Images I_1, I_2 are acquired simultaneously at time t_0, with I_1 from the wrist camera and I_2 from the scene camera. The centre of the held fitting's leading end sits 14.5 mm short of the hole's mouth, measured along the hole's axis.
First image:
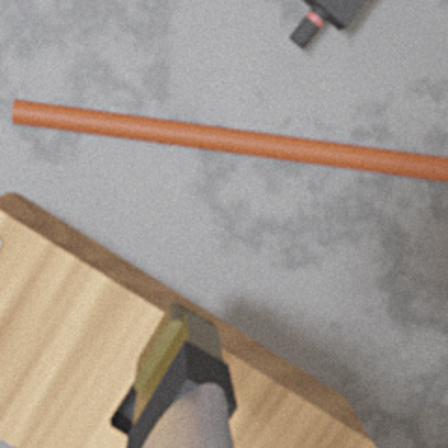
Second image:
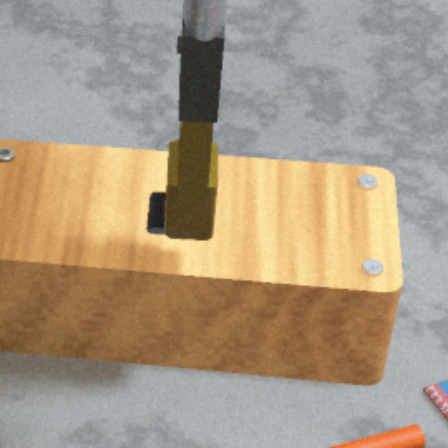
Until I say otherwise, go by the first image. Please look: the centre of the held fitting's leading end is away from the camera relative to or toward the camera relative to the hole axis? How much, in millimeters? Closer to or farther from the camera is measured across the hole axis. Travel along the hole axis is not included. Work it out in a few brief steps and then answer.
The first image: tip at [176, 344], hole at [145, 408]
The second image: tip at [189, 217], hole at [170, 213]
Let g be the gap along the axis, d the offset away from the first image's camera, and s the offset to the right in the first image
s ≈ 4.8 mm
In the first image it looks -10.6 mm out along the axis: 0.32 g + 0.95 d - 0.04 s = -10.6
In the second image it looks -0.5 mm out along the axis: 0.73 g + 0.6 d - 0.33 s = -0.5
Solving: g = 14.5 mm, d = -15.8 mm
So: 15.8 mm toward
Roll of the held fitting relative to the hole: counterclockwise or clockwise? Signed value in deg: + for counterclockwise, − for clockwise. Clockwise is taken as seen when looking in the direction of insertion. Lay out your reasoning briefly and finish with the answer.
Across its tip, its midline runs from [154, 331] to [199, 357]
Matched to the hole, that would run from [154, 331] to [199, 358]
So it's rolled about 2° counterclockwise
So: 2
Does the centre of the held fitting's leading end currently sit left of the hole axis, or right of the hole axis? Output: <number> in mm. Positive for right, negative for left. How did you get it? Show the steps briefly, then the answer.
Tip at [176, 344], hole at [145, 408]
Gap along the axis ≈ 14.5 mm
Pushed straight in, it lands at [176, 324]
Its miss has a component of 27.2 px right
Scale that way ≈ 5.67 px/mm
Offset = 27.2 / 5.67 = 4.8 mm
So: 4.8
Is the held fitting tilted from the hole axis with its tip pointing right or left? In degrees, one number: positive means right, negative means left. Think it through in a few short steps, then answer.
Tip at [176, 344]
30 mm back along its center line: [177, 403]
If it were straight, that would be at [178, 403]
The difference has a component of 0.4 px left
At about 7.83 px/mm, that's 0.4 / 7.83 = 0.1 mm
Its back end leans asin(0.1 / 30) = 0° that way
So: 0
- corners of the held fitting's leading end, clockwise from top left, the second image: [166, 194], [212, 197], [212, 241], [165, 238]
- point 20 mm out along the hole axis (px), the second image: [175, 136]
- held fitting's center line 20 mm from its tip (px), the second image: [195, 134]
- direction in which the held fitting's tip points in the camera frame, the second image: [0.04, 0.76, 0.64]
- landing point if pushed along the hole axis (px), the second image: [185, 273]
